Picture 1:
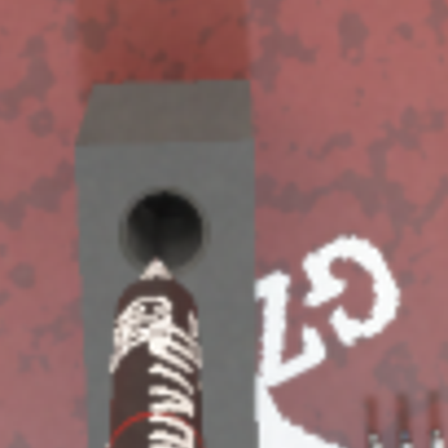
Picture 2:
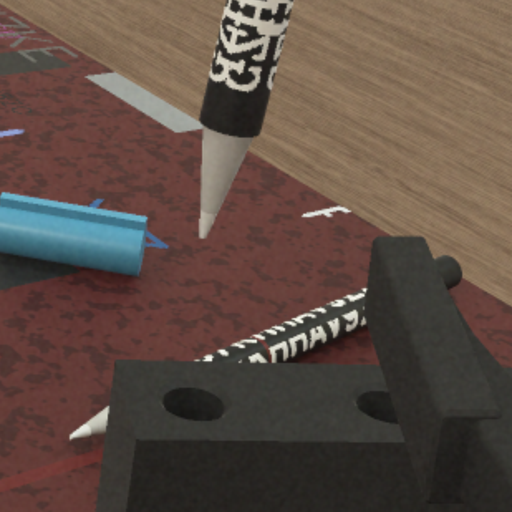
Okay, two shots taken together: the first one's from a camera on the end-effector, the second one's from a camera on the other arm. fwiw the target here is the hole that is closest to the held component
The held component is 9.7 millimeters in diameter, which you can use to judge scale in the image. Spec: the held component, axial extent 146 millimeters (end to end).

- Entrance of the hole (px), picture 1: (164,233)
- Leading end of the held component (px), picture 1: (156,264)
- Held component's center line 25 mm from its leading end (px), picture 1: (156,333)
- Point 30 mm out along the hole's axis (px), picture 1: (158,286)
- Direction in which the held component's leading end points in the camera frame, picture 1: [0.00, -0.51, 0.86]
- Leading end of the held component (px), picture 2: (202,237)
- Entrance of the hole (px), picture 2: (194,399)
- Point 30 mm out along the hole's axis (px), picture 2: (220,243)
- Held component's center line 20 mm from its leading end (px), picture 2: (230,120)
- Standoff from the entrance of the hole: 30.9 mm
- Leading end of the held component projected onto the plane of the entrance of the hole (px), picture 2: (177,399)
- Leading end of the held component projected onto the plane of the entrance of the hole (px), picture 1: (163,210)

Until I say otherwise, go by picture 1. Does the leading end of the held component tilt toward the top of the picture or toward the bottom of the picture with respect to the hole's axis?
Up

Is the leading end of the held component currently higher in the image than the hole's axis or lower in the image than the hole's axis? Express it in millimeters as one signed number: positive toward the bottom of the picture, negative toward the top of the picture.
-3.0

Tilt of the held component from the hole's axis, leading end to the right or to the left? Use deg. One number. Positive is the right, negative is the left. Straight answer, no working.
-2

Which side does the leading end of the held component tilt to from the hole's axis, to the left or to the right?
Left
